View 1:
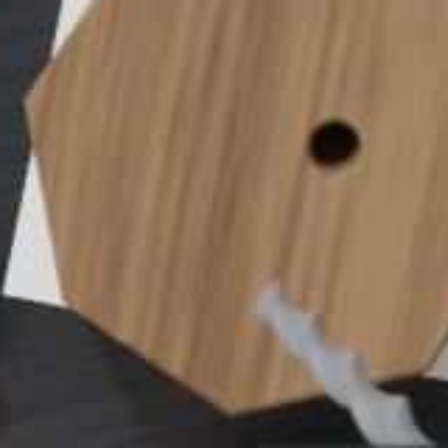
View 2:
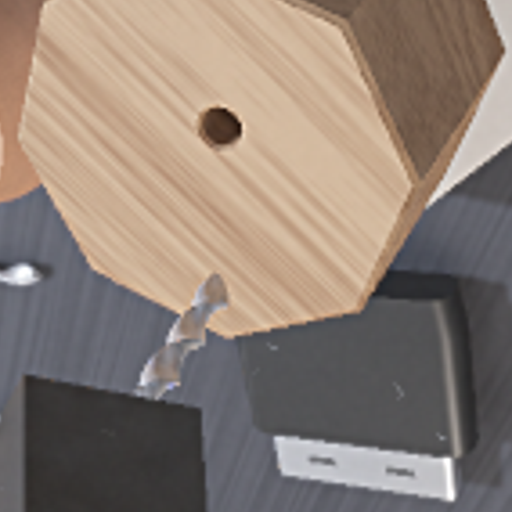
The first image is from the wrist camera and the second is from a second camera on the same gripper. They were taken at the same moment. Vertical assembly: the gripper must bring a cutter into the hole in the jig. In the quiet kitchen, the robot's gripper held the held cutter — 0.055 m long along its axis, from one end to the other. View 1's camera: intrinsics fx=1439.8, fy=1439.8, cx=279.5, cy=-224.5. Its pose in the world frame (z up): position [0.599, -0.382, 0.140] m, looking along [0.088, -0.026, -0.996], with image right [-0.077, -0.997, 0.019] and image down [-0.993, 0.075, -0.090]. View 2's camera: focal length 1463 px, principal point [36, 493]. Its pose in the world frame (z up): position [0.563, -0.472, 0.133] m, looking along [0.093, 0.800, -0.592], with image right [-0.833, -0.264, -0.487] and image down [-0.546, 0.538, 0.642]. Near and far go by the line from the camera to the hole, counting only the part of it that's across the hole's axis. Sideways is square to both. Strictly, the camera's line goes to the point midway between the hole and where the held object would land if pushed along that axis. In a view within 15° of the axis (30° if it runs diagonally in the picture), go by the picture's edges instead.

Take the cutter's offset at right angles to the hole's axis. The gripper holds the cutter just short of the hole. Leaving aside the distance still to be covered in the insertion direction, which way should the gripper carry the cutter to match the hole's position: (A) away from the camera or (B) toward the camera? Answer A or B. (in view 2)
B

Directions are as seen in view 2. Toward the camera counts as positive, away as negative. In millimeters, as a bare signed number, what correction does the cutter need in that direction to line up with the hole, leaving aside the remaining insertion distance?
4.7

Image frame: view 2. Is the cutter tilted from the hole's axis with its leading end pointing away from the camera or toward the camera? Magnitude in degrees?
away, 16 deg

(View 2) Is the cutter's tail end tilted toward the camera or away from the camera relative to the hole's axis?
toward
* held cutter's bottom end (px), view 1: [270, 298]
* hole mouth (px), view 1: [336, 148]
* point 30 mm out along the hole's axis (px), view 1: [366, 234]
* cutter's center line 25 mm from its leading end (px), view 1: [403, 434]
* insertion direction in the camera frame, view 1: [-0.02, 0.09, 1.00]
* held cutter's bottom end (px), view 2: [219, 288]
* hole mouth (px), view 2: [220, 128]
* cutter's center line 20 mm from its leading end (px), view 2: [154, 388]
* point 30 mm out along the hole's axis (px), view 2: [63, 317]
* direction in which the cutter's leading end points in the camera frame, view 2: [0.35, -0.50, 0.79]
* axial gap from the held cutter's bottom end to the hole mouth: 11.4 mm
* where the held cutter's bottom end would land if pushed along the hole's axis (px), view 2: [269, 220]
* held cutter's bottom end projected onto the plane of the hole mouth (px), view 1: [269, 258]
